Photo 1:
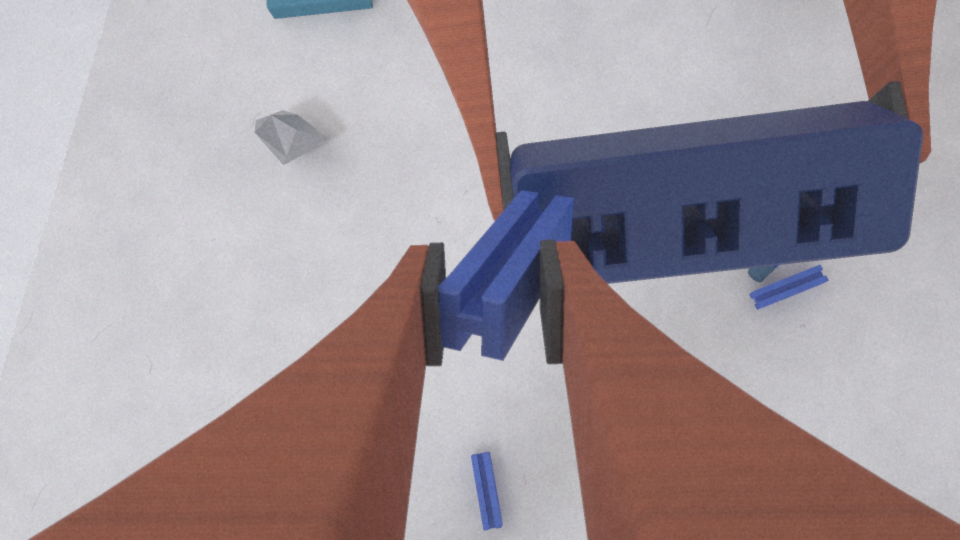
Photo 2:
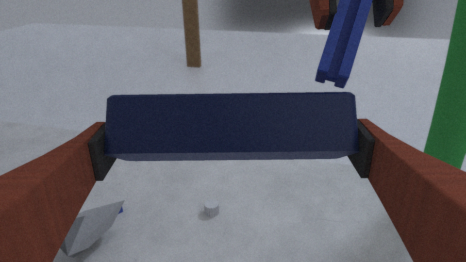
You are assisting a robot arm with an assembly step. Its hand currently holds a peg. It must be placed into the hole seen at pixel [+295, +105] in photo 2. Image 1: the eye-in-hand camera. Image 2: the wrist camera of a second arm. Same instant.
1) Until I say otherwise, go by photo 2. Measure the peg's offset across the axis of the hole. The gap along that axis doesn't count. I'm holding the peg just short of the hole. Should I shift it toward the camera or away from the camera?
I should shift it away from the camera.

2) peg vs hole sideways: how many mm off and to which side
11.4 mm, right

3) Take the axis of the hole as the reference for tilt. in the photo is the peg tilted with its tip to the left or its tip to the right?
left
